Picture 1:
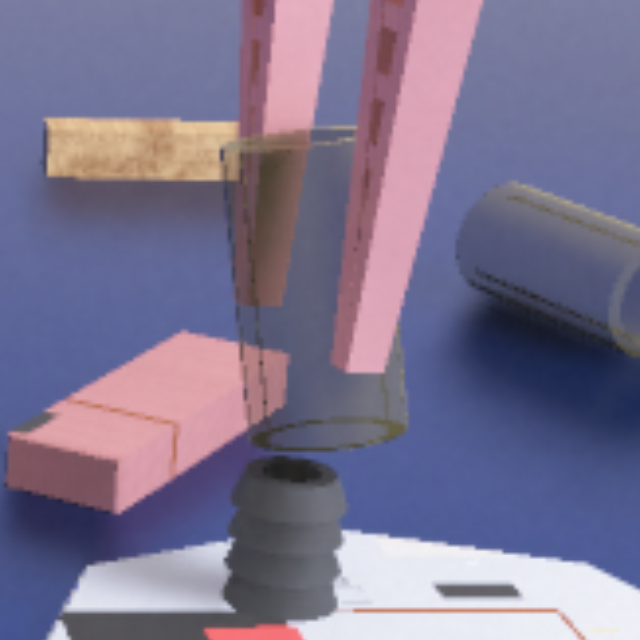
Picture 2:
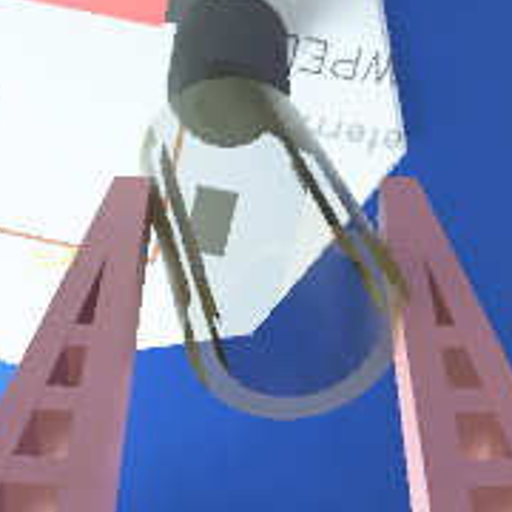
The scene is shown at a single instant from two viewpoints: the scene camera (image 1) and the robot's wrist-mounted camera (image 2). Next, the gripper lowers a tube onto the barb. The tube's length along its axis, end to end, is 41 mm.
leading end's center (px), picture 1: x=328, y=434
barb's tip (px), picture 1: x=291, y=472
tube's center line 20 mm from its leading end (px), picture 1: x=314, y=292
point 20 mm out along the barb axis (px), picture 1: x=304, y=334
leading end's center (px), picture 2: x=226, y=158
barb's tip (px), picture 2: x=226, y=104
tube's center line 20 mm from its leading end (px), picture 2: x=256, y=228
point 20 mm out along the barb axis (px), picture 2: x=221, y=183
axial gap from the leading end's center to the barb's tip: 5 mm
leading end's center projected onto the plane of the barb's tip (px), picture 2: x=227, y=139
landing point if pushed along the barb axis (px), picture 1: x=324, y=469
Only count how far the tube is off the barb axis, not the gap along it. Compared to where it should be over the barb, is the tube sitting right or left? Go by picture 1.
right
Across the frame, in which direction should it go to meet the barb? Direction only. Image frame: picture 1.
left
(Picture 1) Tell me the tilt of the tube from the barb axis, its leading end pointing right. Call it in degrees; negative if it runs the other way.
10
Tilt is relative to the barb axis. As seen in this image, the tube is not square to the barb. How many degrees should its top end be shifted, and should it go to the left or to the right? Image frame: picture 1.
10 degrees, to the right
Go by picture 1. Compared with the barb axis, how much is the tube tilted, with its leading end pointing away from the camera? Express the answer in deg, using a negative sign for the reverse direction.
-7
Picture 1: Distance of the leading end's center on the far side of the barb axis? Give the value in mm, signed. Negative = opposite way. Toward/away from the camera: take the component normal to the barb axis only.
2
